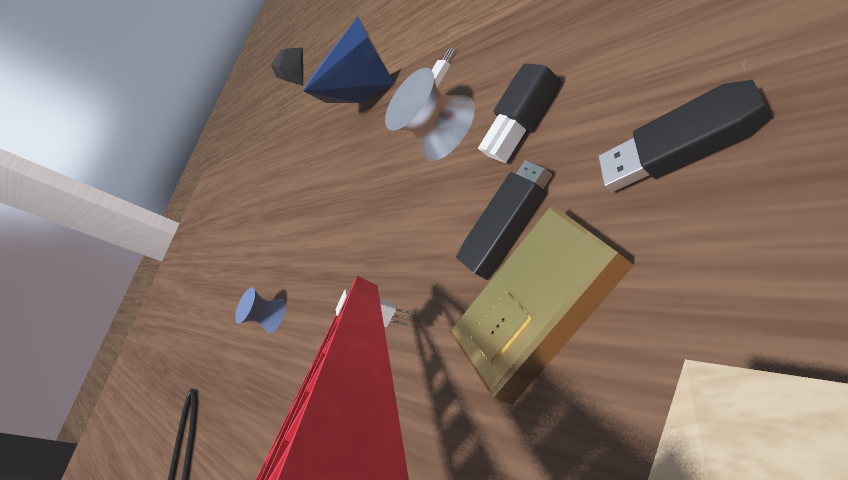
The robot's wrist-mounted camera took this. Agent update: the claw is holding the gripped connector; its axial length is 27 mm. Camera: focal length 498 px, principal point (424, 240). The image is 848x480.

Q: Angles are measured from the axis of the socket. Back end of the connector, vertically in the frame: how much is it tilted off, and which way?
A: 9°, down
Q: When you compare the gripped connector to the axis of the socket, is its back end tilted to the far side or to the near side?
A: Far side
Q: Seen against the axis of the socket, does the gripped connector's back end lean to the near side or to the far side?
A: Far side
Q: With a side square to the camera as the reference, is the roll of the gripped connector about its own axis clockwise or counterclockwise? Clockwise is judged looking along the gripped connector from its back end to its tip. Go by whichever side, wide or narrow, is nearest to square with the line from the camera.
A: Clockwise
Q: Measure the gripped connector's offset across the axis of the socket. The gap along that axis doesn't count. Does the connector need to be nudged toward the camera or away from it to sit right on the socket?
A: Toward it
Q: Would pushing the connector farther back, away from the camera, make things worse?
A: Yes
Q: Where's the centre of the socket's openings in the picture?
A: (497, 326)
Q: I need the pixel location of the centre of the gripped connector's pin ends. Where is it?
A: (410, 319)
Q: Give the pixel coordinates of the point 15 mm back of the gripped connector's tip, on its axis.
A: (372, 310)
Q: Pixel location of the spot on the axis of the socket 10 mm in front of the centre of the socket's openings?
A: (475, 315)
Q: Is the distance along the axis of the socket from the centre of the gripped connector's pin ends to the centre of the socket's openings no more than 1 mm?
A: Yes
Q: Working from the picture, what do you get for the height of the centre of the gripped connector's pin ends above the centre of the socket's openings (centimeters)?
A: 0.1
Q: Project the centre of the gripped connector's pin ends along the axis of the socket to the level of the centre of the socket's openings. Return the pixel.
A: (412, 320)
